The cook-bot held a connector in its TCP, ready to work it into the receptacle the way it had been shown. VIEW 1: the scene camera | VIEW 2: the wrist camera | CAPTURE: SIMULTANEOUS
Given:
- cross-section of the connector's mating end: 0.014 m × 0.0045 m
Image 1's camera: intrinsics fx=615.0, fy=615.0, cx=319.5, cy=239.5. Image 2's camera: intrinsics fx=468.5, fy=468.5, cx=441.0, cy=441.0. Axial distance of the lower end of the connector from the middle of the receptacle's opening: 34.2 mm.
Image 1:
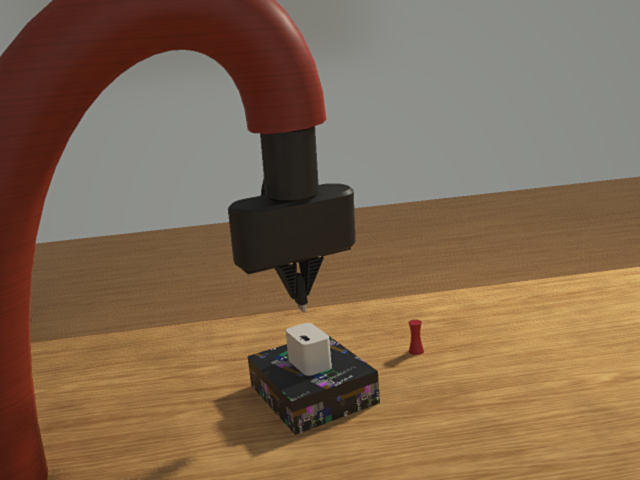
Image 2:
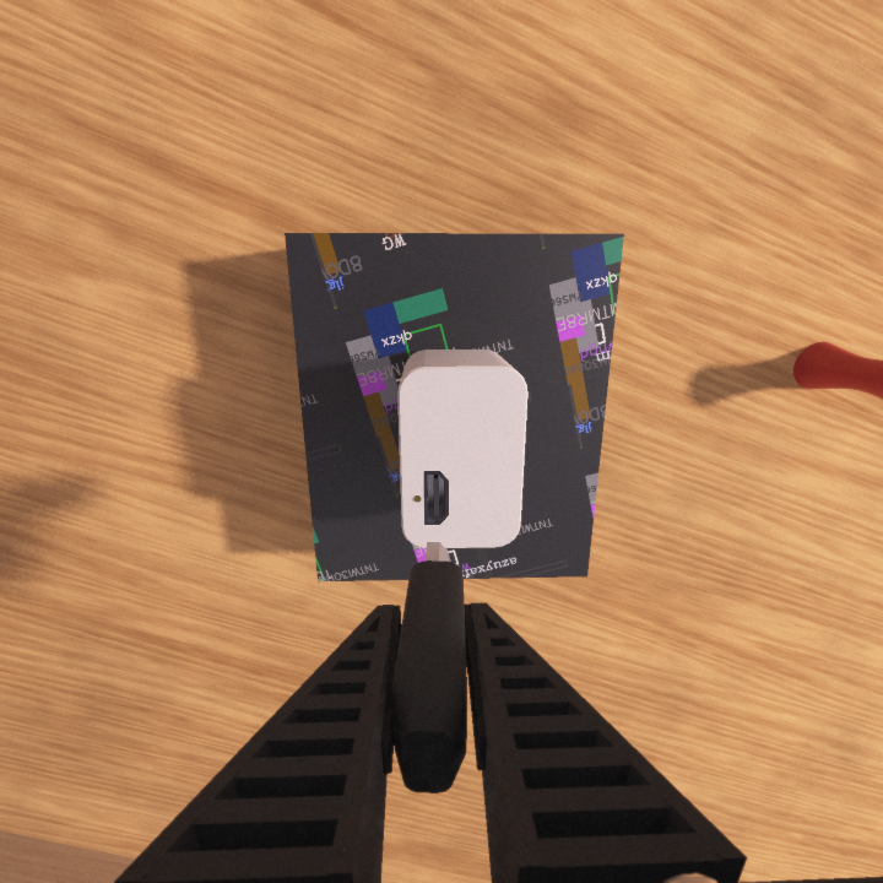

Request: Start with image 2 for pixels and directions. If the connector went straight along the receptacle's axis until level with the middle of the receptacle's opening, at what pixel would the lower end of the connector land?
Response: (435, 502)
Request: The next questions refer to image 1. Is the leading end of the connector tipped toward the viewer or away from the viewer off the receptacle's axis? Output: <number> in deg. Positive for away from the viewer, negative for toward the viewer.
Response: 1
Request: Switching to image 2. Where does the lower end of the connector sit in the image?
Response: (438, 570)
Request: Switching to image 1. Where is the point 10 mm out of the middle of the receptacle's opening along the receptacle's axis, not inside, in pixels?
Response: (304, 329)
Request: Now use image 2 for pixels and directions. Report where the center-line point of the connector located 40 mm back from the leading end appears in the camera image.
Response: (428, 742)
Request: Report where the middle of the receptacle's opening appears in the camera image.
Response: (436, 498)
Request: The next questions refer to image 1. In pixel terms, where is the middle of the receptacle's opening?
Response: (305, 338)
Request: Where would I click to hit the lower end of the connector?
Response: (302, 310)
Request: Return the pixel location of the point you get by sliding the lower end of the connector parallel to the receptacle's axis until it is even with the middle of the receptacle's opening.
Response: (305, 338)
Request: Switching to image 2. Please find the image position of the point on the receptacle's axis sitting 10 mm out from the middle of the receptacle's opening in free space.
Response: (437, 514)
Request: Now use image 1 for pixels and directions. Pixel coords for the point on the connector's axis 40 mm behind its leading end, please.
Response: (297, 276)
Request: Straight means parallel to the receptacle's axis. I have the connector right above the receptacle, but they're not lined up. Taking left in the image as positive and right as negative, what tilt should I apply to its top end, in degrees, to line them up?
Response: -3°
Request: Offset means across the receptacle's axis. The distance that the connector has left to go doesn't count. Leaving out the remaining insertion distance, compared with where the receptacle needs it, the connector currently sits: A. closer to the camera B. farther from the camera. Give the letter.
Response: A
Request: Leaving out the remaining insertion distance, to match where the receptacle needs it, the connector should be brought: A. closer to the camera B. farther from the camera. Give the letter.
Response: B
